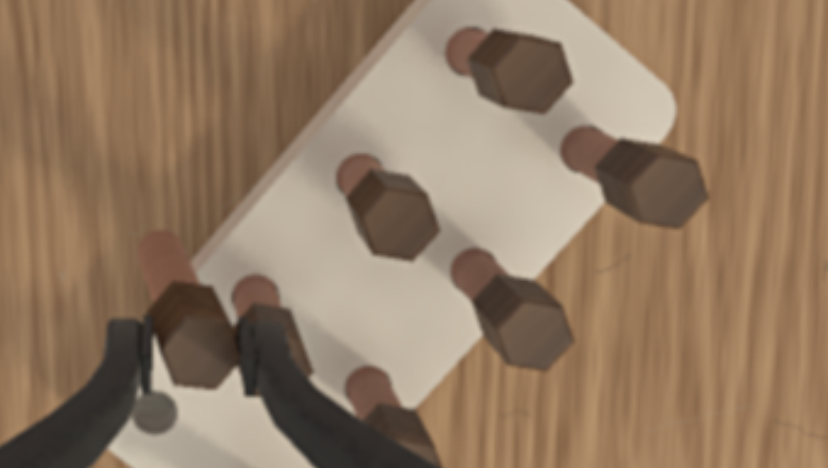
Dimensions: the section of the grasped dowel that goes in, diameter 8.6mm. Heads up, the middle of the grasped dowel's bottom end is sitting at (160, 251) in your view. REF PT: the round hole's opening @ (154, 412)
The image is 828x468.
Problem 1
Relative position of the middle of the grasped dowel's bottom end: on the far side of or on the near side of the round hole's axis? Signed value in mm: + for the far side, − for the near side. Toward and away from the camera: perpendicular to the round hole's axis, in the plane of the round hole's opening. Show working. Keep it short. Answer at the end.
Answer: Tip at (160, 251), round hole at (154, 412)
Gap along the axis ≈ 7.2 mm
Pushed straight in, it lands at (160, 242)
Its miss has a component of 170.4 px to the near side
Scale that way ≈ 4.91 px/mm
Offset = 170.4 / 4.91 = 34.7 mm
Answer: -34.7

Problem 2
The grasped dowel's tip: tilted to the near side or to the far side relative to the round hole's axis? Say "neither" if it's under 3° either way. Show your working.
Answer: Tip at (160, 251)
30 mm back along its center line: (183, 309)
If it were straight, that would be at (161, 299)
The difference has a component of 11.2 px to the far side
At about 5.9 px/mm, that's 11.2 / 5.9 = 1.9 mm
Its tail end leans asin(1.9 / 30) = 4° that way, so its tip points to the near side
Answer: Near side

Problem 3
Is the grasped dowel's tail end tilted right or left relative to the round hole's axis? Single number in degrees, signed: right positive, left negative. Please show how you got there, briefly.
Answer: Tip at (160, 251)
30 mm back along its center line: (183, 309)
If it were straight, that would be at (161, 299)
The difference has a component of 22.8 px right
At about 6.14 px/mm, that's 22.8 / 6.14 = 3.7 mm
Its tail end leans asin(3.7 / 30) = 7° that way, so its tip points left
Answer: 7
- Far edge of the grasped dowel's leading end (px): (160, 273)
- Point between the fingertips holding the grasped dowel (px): (194, 333)
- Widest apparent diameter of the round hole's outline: 47 px
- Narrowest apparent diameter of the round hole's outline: 44 px
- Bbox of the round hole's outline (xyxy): [131, 390, 178, 435]
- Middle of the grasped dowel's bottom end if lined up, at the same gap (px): (154, 427)
